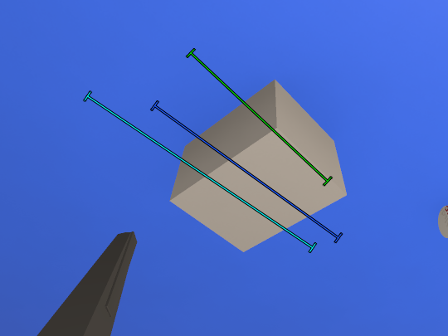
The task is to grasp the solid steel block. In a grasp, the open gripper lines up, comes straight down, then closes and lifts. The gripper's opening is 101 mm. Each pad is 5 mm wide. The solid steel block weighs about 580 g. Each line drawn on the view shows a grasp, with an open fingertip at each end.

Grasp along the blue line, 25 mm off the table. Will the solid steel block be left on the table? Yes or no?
No
